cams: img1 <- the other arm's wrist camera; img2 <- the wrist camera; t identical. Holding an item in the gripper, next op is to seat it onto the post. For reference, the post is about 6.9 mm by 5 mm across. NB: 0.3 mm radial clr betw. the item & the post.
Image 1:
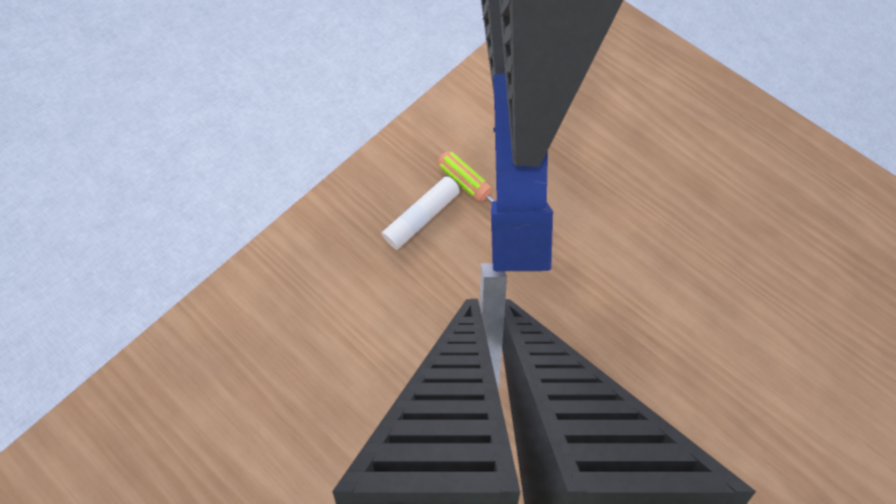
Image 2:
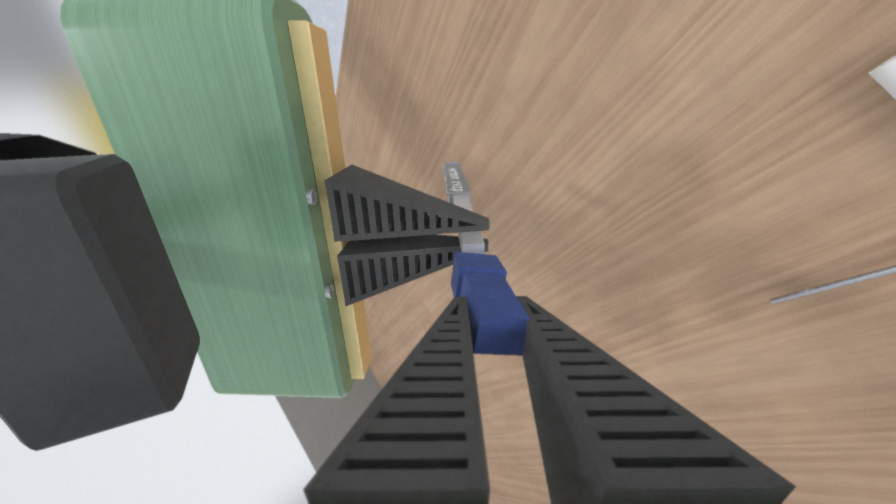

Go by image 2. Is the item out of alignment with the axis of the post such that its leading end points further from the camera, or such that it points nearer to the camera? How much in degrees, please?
Further, 3°
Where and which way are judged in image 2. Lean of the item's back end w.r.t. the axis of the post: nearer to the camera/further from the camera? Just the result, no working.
Nearer
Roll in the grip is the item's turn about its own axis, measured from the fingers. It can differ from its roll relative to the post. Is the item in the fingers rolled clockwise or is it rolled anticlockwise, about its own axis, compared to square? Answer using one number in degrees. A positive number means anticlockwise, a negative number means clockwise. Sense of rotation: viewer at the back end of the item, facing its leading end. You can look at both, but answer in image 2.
-8
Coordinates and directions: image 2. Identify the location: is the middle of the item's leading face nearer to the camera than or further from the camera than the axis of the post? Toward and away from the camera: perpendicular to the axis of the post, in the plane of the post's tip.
Further
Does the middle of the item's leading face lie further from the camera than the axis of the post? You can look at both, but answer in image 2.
Yes
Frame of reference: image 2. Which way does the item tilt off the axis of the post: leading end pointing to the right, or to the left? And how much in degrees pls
Left, 4°
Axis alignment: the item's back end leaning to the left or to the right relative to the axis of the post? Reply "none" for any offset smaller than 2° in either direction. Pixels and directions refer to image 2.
Right
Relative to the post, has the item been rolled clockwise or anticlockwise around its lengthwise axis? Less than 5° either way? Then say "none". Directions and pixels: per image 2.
Clockwise
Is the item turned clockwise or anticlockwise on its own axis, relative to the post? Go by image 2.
Clockwise
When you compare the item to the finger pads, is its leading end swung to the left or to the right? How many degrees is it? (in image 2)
Left, 6°
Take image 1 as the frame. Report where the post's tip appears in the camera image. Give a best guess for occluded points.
(493, 270)
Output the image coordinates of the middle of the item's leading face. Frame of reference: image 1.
(519, 259)
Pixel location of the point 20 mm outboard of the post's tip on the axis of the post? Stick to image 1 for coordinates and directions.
(498, 180)
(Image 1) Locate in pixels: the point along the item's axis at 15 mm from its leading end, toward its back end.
(519, 191)
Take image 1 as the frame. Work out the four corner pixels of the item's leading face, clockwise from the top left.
(493, 250), (543, 249), (552, 271), (492, 272)
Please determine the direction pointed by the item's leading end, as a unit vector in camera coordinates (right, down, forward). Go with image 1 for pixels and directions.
[0.07, 0.94, 0.33]
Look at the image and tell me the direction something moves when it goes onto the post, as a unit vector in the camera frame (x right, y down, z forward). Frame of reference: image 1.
[0.00, 0.92, 0.38]
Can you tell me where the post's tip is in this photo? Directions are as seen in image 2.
(473, 250)
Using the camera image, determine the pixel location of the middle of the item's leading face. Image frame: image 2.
(473, 270)
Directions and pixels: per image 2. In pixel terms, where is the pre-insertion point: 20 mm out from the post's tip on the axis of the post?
(481, 282)
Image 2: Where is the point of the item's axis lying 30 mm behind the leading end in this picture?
(495, 321)
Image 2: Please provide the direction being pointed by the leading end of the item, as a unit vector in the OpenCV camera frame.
[-0.10, -0.35, 0.93]
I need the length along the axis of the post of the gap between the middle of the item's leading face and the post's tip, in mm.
3 mm
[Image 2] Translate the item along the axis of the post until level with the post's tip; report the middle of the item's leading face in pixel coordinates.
(472, 266)
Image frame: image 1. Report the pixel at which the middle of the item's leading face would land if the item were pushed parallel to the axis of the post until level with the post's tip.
(518, 270)
